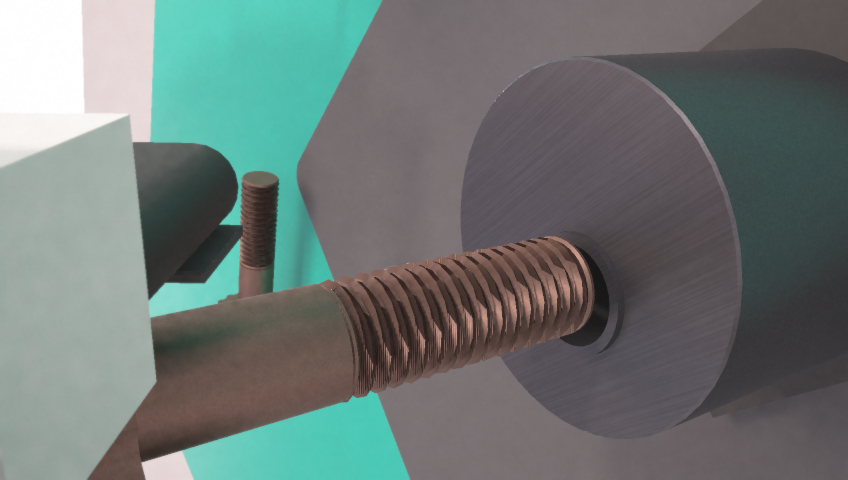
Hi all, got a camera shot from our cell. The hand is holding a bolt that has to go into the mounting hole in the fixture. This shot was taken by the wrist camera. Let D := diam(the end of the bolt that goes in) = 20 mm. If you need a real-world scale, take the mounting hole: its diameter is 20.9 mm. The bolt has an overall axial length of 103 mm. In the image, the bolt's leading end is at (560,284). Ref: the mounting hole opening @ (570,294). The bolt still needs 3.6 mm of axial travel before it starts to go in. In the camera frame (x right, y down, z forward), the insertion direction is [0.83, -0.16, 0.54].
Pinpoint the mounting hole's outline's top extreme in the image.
(556,244)

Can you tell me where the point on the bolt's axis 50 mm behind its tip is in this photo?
(330,342)

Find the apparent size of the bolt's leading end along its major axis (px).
93 px

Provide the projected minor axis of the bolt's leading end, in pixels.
62 px

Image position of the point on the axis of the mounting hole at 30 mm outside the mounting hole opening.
(447,327)

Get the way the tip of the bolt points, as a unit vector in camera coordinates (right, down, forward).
[0.83, -0.16, 0.54]

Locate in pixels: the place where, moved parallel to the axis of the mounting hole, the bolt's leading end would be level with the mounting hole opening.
(573,280)

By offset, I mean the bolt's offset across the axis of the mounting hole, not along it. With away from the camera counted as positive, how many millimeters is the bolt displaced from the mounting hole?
-2.1 mm

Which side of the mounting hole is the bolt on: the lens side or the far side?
the lens side

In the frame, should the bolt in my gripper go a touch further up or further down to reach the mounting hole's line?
down

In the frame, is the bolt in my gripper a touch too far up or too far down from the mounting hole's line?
up
